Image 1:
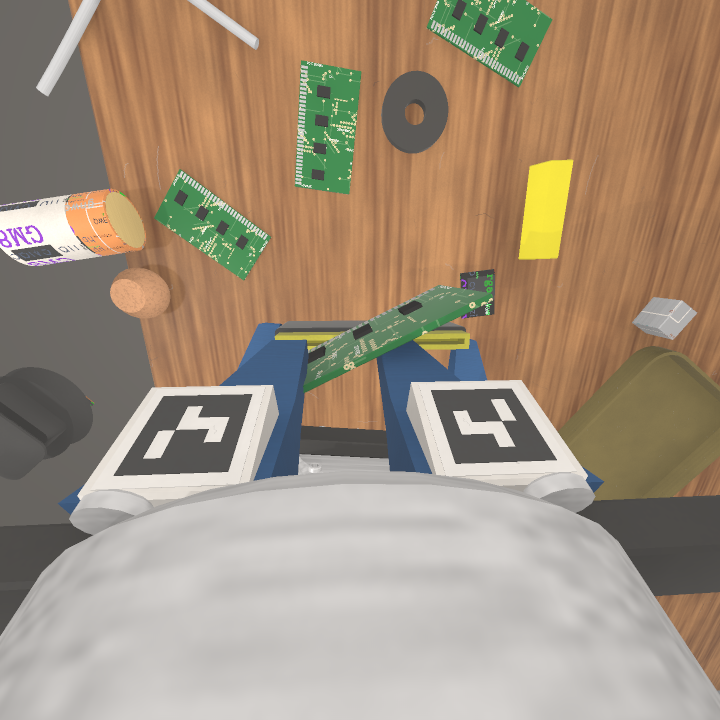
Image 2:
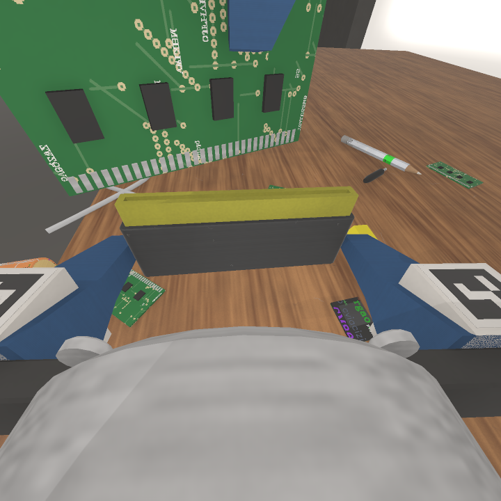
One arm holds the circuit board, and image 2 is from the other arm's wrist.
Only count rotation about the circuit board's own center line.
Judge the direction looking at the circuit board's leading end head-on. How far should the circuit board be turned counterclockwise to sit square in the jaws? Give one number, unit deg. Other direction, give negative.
26.3
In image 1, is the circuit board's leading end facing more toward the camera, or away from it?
Away
